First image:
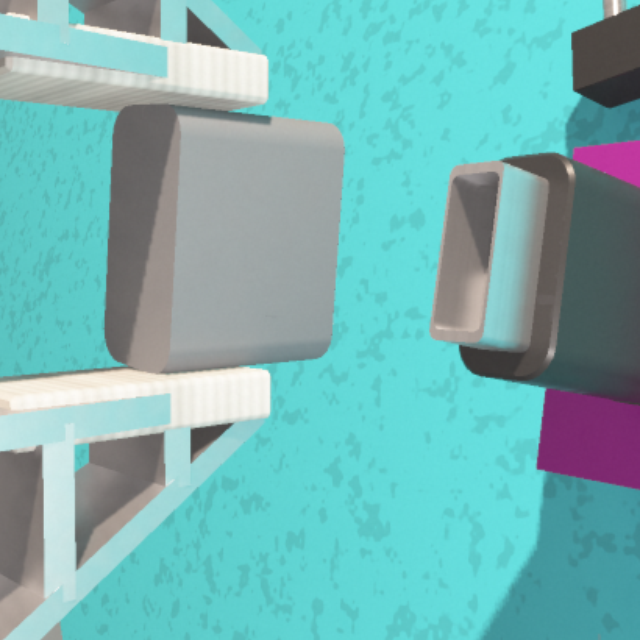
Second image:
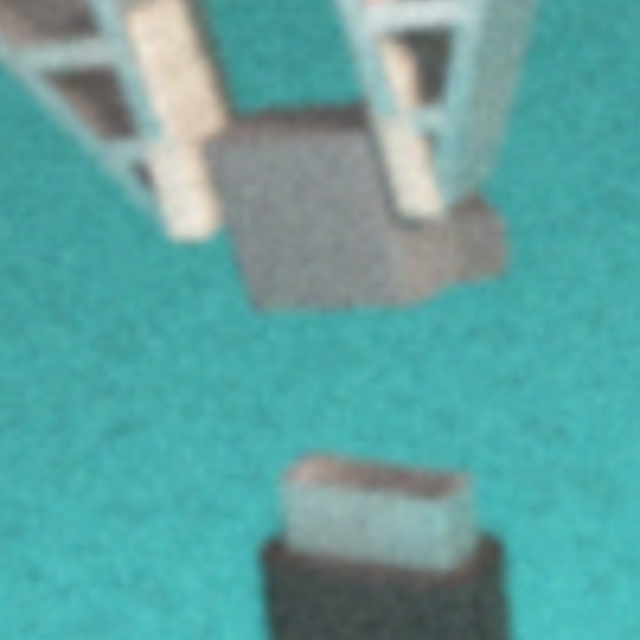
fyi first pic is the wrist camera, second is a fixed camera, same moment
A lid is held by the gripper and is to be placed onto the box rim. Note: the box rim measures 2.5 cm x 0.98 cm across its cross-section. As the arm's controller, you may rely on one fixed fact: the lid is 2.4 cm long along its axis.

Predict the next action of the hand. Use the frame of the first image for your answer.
Swing the lid's tail end 10° toward the top of the picture and 5° further from the camera, pivoting on its leading end. Roll it 6° anticlockwise, as seen from its tail end. Move the lid 4 mm toward the top of the picture and 4 mm nearer to the camera. Then push it straight on.
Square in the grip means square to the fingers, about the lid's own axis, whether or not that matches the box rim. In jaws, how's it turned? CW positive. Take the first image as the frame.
+6°
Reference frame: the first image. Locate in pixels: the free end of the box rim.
(465, 251)
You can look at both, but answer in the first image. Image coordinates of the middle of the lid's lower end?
(302, 239)
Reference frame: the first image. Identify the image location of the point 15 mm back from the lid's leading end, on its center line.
(204, 238)
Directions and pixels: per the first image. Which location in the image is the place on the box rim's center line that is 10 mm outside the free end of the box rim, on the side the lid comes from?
(415, 236)
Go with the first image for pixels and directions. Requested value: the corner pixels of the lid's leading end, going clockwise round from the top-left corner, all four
(274, 123), (348, 122), (331, 363), (260, 344)
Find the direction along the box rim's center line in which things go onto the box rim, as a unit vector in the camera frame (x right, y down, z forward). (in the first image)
[0.78, 0.17, 0.61]
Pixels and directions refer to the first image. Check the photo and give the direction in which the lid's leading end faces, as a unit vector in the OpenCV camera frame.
[0.76, -0.02, 0.65]
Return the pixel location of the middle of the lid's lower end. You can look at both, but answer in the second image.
(357, 289)
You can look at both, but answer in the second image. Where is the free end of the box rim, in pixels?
(375, 477)
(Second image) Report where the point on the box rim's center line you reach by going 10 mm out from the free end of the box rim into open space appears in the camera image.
(369, 408)
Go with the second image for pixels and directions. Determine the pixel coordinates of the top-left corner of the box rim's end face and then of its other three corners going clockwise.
(274, 480), (310, 452), (476, 475), (443, 503)
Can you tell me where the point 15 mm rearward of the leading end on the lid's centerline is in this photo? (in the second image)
(326, 183)
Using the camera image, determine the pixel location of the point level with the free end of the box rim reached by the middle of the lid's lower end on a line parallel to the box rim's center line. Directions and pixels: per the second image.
(372, 459)
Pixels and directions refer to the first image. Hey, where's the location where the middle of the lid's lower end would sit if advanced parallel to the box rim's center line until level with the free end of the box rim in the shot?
(435, 274)
